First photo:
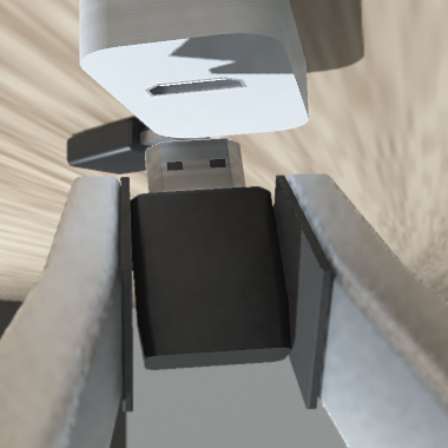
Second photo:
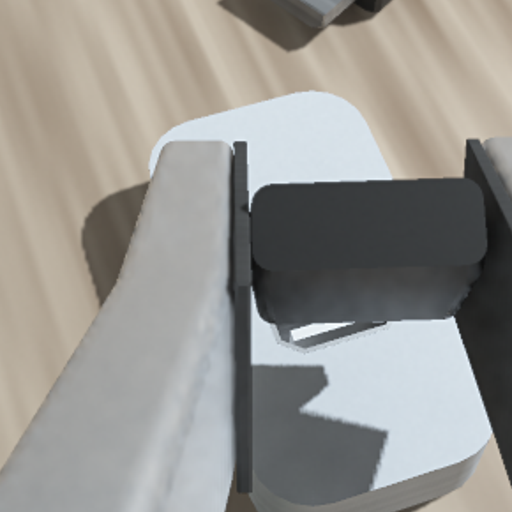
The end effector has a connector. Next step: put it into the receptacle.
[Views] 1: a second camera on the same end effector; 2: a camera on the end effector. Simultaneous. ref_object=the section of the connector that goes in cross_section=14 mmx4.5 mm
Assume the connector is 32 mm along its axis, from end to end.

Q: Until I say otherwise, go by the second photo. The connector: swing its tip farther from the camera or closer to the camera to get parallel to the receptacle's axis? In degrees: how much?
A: 17° closer
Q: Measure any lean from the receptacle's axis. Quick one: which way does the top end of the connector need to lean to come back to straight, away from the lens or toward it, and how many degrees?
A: Away from the lens, 17°
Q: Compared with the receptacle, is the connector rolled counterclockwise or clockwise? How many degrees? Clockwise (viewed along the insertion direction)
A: 18° clockwise
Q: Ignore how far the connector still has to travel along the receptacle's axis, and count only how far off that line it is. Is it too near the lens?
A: Yes
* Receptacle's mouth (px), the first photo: (194, 86)
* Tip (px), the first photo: (192, 146)
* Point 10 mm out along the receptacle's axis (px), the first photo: (195, 149)
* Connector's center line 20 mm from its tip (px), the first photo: (206, 272)
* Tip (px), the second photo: (353, 302)
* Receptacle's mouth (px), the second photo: (338, 319)
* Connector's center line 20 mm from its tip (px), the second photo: (361, 258)
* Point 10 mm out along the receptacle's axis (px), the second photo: (344, 276)
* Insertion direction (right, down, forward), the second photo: [0.00, 0.55, 0.84]
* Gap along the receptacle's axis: 10 mm
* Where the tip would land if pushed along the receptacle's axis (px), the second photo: (346, 344)
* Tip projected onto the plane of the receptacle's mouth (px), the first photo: (190, 79)
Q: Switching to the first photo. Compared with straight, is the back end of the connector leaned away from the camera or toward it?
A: Toward the camera
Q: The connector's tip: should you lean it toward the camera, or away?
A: toward
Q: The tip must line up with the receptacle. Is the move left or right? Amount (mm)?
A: 1 mm right
